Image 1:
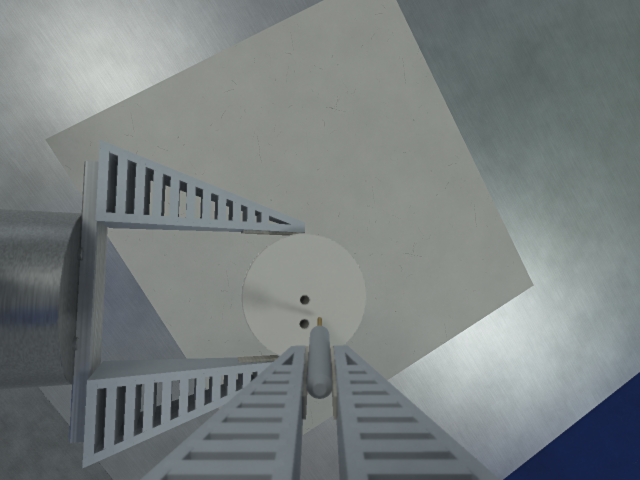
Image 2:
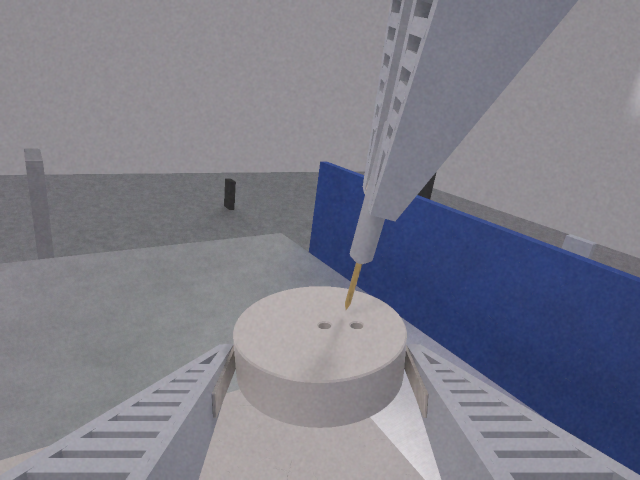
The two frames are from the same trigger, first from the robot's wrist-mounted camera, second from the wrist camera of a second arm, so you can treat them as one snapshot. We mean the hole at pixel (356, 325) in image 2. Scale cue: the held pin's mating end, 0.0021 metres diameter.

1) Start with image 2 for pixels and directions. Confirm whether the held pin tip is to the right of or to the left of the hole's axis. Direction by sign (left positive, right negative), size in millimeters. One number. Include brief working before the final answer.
Leading end at x=345, y=310, hole at x=356, y=325
Gap along the axis ≈ 2.0 mm
Pushed straight in, it lands at x=345, y=314
Its miss has a component of 11.3 px left
Scale that way ≈ 2.93 px/mm
Offset = 11.3 / 2.93 = 3.9 mm
Answer: 3.9

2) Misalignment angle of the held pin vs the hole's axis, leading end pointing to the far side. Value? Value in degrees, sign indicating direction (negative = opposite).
10

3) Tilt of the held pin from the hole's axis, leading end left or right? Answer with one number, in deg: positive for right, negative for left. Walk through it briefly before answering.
Leading end at x=345, y=310
30 mm back along its center line: x=366, y=237
If it were straight, that would be at x=347, y=228
The difference has a component of 18.9 px right
At about 3.17 px/mm, that's 18.9 / 3.17 = 6.0 mm
Its rear end leans asin(6.0 / 30) = 12° that way, so its leading end points left
Answer: -12

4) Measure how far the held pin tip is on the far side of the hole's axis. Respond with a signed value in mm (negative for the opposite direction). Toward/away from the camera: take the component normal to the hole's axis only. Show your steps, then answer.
Leading end at x=345, y=310, hole at x=356, y=325
Gap along the axis ≈ 2.0 mm
Pushed straight in, it lands at x=345, y=314
Its miss has a component of 9.5 px to the far side
Scale that way ≈ 1.54 px/mm
Offset = 9.5 / 1.54 = 6.2 mm
Answer: 6.2
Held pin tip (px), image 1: x=319, y=317
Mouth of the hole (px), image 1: x=304, y=324
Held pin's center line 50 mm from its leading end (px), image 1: x=319, y=364
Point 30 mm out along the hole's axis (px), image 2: x=359, y=241
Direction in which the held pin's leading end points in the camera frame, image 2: [-0.18, 0.84, 0.50]
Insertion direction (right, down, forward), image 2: [0.00, 0.94, 0.34]
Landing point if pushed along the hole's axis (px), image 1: x=318, y=316

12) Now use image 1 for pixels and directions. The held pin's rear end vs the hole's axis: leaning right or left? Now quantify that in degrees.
Left, 11°

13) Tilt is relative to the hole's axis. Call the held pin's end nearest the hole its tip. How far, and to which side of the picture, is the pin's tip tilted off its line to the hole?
11° to the right
